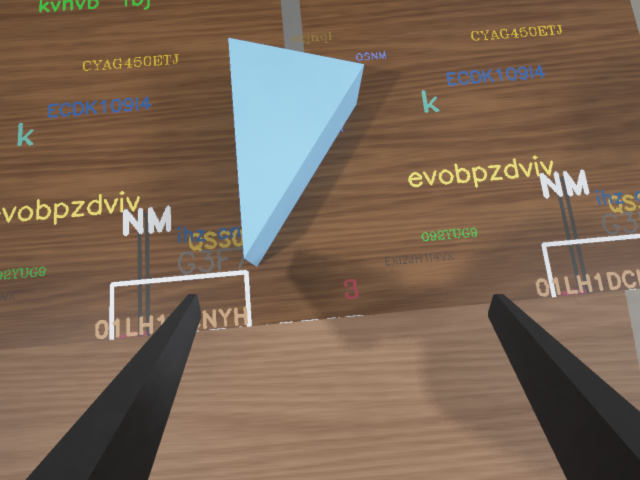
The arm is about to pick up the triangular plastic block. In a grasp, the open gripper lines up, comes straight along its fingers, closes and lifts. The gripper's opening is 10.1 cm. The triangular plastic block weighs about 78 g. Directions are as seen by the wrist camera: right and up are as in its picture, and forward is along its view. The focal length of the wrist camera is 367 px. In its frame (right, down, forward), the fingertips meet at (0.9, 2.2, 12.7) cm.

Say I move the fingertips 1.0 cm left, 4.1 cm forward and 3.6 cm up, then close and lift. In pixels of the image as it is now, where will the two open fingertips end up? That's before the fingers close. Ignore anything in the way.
(206, 210) and (427, 210)

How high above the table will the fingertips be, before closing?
0.9 cm

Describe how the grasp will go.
It's held firmly, and lifts cleanly.

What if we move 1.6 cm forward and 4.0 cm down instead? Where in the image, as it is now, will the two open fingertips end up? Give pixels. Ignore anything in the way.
(212, 400) and (471, 399)

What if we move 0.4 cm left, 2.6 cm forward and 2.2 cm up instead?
(210, 240) and (452, 240)
